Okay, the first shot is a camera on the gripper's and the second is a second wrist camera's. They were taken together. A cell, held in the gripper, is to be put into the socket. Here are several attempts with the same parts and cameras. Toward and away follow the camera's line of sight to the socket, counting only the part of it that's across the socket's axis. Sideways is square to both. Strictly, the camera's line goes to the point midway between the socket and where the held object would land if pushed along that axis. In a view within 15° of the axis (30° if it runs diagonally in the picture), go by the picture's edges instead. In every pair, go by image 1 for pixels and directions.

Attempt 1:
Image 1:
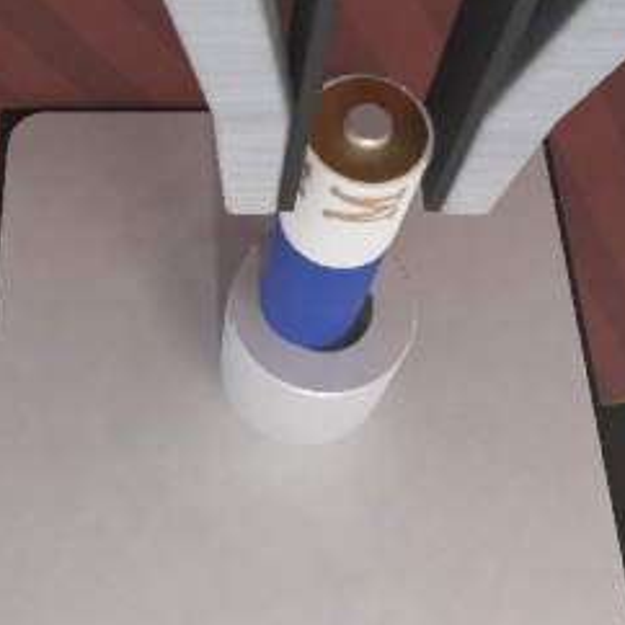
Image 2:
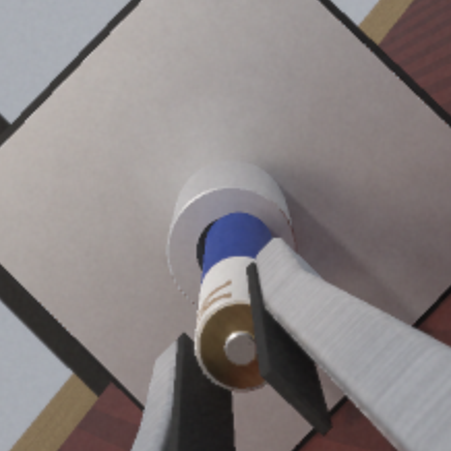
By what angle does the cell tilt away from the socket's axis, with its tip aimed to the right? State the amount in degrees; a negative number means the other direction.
-1
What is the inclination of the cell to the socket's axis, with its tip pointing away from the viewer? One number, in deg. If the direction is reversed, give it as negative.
0
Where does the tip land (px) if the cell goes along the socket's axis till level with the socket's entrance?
(308, 301)
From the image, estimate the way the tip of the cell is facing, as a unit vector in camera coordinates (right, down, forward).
[-0.01, 0.48, 0.88]

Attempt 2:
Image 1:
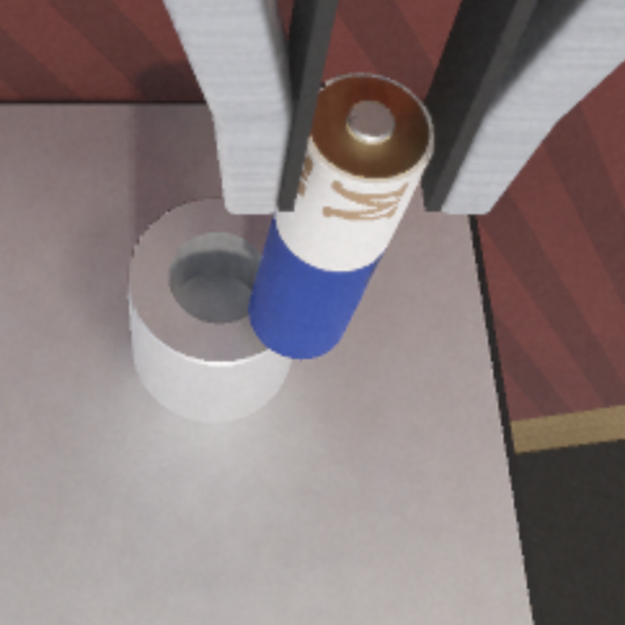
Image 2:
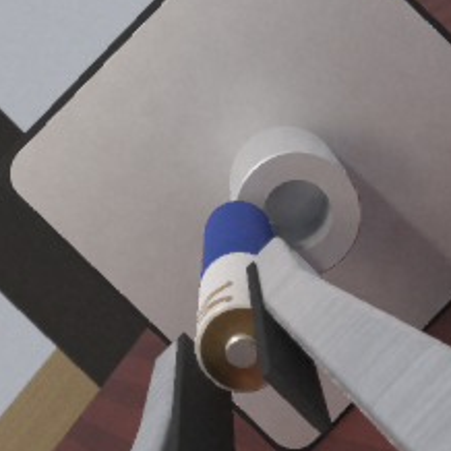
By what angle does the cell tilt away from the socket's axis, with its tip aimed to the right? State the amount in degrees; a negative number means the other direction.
-3
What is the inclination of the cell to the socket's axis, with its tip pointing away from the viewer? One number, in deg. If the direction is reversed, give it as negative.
-1
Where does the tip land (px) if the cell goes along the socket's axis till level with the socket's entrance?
(295, 320)
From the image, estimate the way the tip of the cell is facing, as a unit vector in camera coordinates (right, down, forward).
[-0.05, 0.52, 0.85]
